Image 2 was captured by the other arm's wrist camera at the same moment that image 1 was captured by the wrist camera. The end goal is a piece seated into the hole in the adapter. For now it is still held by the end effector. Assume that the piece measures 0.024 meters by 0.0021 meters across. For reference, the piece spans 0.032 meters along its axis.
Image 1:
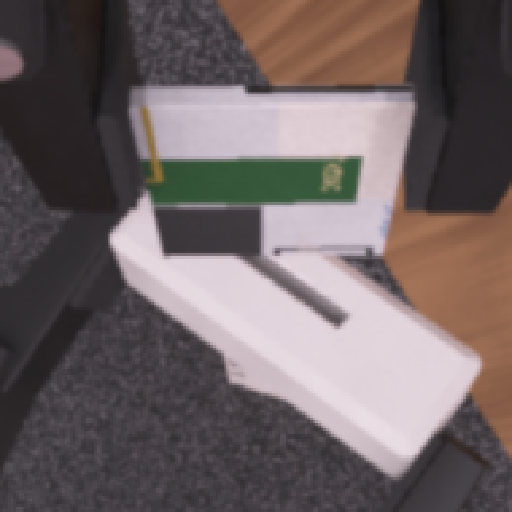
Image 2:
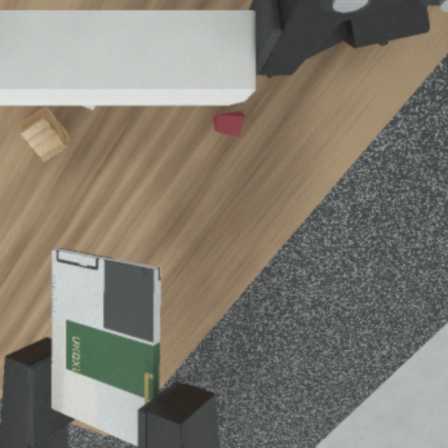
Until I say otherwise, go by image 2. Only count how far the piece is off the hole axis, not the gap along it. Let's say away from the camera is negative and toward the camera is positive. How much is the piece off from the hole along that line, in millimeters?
+6.7 mm

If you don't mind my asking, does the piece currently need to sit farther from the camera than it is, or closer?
farther

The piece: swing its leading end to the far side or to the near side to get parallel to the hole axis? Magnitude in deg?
1.2° to the far side

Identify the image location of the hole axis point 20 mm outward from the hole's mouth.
[133, 205]

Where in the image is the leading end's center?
[103, 257]

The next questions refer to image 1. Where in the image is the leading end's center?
[272, 247]

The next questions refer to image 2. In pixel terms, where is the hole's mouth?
[133, 103]

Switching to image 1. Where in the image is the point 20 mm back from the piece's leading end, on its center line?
[271, 162]

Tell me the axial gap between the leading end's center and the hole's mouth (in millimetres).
28.8

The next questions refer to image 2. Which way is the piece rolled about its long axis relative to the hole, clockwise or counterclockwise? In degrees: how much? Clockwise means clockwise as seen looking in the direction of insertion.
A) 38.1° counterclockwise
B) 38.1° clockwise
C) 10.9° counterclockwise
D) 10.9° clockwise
A

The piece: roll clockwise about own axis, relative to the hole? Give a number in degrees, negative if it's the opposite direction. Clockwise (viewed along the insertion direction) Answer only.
-38.1

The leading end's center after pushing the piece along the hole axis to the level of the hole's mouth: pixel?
[103, 101]

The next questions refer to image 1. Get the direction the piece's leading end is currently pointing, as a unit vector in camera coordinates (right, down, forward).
[0.02, 0.31, 0.95]

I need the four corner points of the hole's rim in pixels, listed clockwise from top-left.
[207, 212], [350, 313], [338, 327], [196, 226]

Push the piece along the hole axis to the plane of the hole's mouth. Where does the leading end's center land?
[277, 331]

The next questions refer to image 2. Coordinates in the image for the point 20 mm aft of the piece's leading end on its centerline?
[102, 364]

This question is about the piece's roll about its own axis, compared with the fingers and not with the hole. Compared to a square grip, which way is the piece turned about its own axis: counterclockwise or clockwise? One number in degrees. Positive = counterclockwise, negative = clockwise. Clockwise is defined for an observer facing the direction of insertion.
+0.8

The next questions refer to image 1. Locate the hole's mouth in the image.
[272, 269]

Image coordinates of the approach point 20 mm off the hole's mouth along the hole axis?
[268, 207]
